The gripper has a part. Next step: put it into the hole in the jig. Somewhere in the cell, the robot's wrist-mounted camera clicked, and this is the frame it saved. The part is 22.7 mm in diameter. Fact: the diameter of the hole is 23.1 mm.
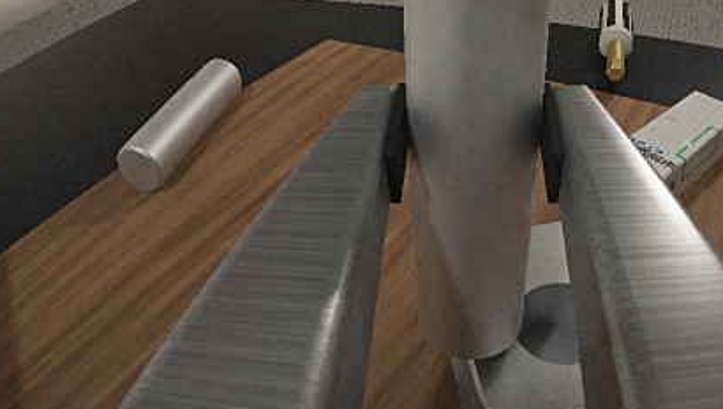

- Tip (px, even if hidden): (470, 323)
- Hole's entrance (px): (562, 321)
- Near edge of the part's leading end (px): (463, 358)
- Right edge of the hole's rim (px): (611, 325)
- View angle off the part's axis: 41.9°
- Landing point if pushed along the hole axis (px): (470, 329)

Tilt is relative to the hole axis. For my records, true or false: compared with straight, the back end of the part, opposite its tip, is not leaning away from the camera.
False

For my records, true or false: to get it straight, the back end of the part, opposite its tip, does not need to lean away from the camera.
True

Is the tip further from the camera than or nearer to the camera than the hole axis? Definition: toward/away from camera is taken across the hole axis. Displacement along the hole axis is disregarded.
Nearer
